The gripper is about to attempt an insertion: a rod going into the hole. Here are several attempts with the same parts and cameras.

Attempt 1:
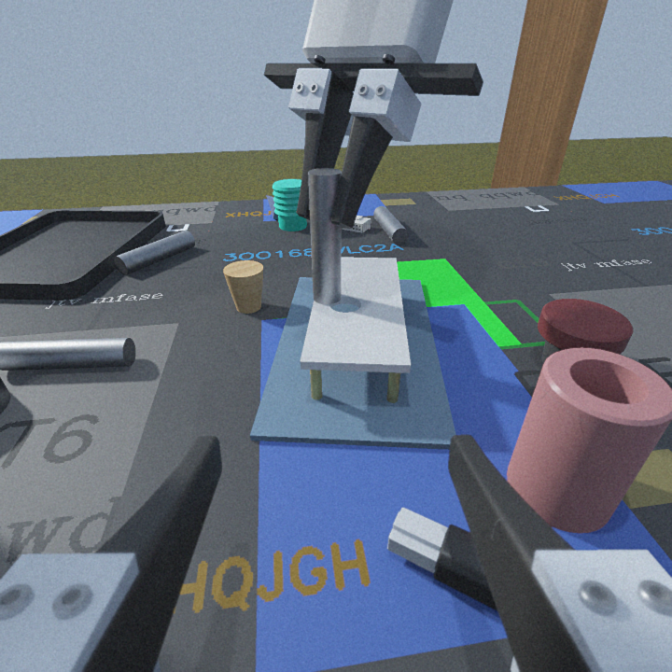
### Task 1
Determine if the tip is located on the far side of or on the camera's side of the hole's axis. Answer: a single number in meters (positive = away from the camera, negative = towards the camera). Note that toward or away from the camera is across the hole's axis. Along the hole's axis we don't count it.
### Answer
0.0067

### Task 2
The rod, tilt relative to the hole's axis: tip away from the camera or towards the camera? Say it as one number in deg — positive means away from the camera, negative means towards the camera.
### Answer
-0.3

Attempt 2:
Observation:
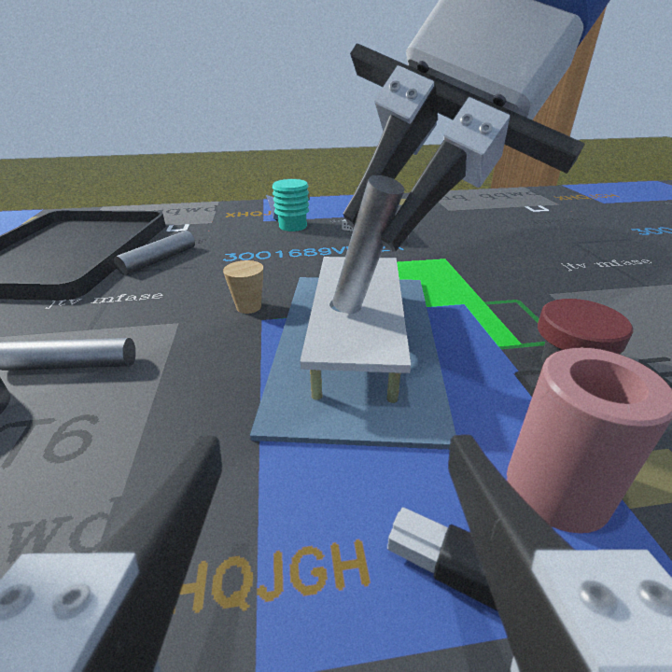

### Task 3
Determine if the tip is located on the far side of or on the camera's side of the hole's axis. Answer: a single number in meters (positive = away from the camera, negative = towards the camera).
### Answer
-0.0054

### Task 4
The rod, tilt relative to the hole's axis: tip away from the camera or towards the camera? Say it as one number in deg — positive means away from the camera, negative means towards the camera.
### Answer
11.1

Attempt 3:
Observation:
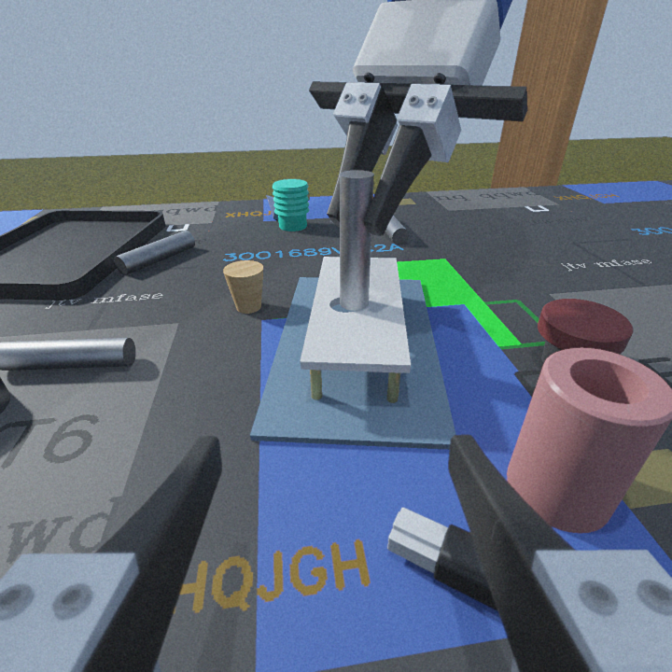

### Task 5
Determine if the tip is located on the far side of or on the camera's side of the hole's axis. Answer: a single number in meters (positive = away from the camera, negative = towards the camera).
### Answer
0.0000

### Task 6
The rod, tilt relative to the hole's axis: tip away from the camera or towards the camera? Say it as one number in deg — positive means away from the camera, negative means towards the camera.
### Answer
0.0

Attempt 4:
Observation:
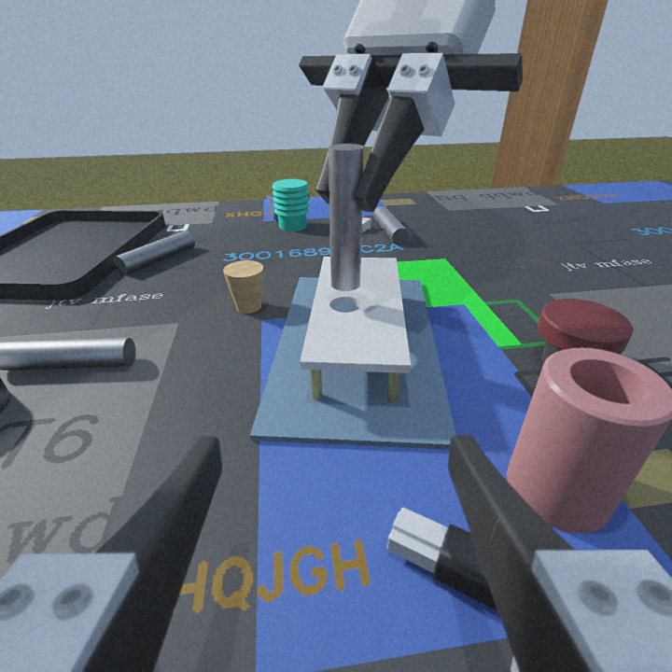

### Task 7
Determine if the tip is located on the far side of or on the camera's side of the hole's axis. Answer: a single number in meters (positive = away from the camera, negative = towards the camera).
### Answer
0.0000

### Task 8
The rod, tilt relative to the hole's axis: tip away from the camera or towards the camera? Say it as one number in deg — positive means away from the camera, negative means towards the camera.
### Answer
0.0
